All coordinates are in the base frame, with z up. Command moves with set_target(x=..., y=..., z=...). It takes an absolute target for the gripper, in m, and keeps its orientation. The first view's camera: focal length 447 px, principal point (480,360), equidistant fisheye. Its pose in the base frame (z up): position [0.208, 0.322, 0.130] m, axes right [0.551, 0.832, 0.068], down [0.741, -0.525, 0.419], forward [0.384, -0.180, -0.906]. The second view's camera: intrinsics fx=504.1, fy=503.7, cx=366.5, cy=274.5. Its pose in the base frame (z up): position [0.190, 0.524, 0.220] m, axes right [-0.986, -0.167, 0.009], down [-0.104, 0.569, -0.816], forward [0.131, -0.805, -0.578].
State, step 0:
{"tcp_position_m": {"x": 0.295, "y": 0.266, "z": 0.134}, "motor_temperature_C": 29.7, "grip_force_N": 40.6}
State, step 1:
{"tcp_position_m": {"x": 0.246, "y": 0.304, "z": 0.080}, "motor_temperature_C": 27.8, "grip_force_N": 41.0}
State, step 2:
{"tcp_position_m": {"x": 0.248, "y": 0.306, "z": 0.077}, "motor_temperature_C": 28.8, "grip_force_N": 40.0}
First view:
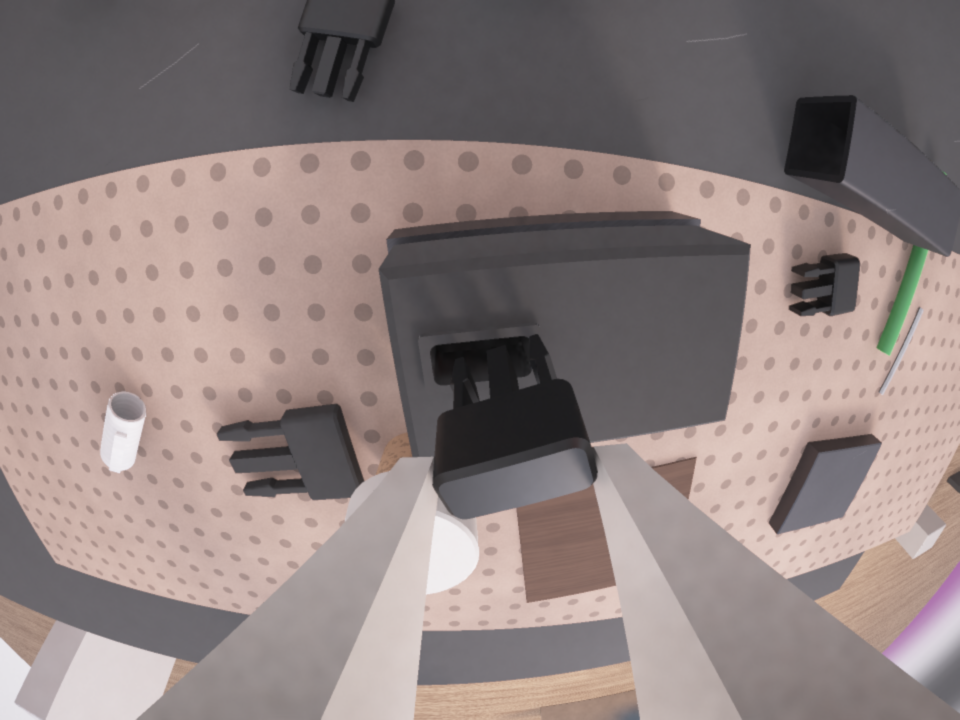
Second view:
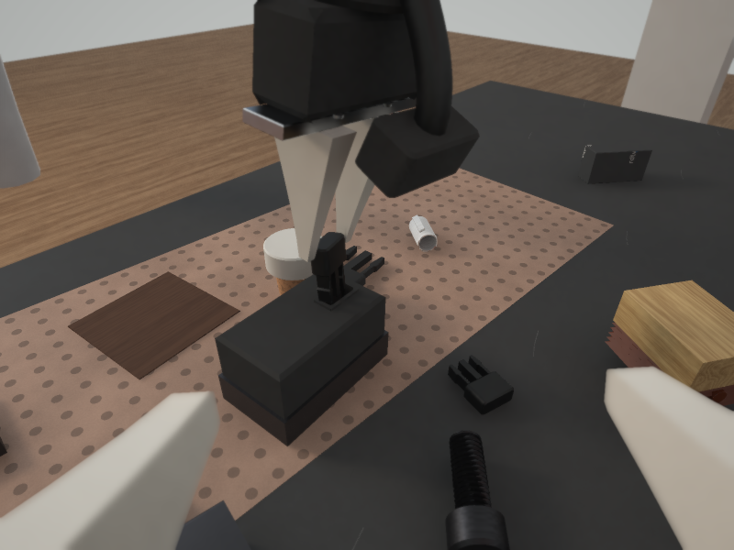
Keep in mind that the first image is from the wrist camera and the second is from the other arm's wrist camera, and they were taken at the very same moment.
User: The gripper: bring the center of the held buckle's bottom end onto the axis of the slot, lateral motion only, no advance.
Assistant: set_target(x=0.246, y=0.303, z=0.077)
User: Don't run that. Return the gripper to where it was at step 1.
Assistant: set_target(x=0.246, y=0.304, z=0.080)
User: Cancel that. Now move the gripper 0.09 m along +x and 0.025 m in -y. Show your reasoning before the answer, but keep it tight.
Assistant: Now at {"x": 0.248, "y": 0.306, "z": 0.077}
Move by {"x": 0.090, "y": -0.025, "z": 0.000}
x: 0.248 + 0.090 = 0.338
y: 0.306 - 0.025 = 0.281
z: 0.077 + 0.000 = 0.077
=> set_target(x=0.338, y=0.281, z=0.077)
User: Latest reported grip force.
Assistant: 40.0 N
